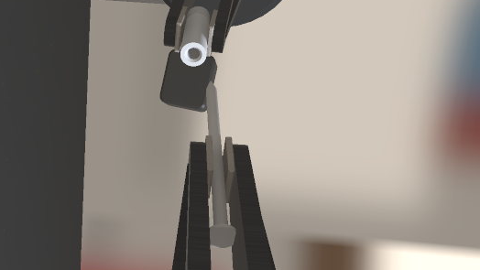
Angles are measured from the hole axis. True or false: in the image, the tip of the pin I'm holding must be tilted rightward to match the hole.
True

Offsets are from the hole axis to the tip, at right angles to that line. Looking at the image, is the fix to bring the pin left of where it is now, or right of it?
The fix is to bring it left.

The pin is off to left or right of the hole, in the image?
Right

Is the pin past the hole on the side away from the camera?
Yes

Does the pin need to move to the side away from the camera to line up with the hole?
No

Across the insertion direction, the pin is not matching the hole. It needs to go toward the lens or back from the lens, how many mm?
Toward the lens, 3.6 mm.

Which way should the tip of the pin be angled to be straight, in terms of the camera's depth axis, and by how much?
Away from the camera, 2°

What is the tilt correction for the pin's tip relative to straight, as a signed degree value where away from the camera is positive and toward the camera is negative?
+2°
